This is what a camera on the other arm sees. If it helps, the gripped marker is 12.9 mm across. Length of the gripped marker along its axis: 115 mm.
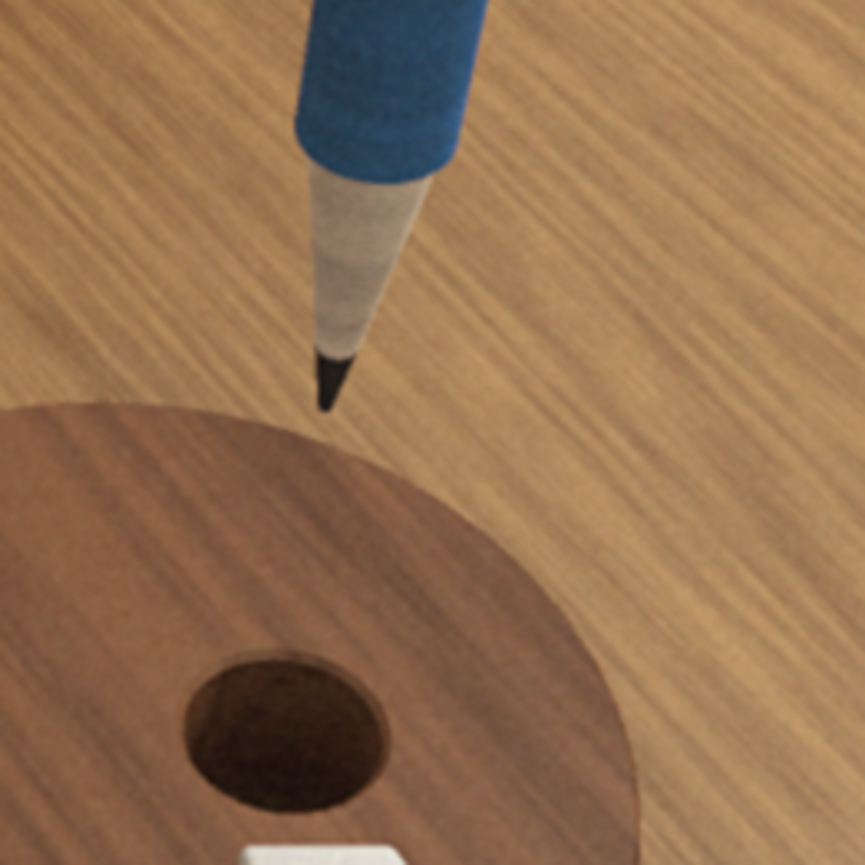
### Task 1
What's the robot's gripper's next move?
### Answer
It's lined up and straight, so guide it straight in.
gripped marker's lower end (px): [325, 407]
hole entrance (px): [283, 730]
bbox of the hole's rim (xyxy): [183, 655, 383, 809]
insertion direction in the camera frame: [0.00, 0.63, 0.78]
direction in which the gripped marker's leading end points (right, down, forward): [0.00, 0.63, 0.78]
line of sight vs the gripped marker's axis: 47°
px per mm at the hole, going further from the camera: 7.8
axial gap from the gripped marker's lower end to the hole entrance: 42.3 mm
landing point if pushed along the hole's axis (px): [267, 714]
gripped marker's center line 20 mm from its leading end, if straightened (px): [358, 230]
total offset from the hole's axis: 2.4 mm
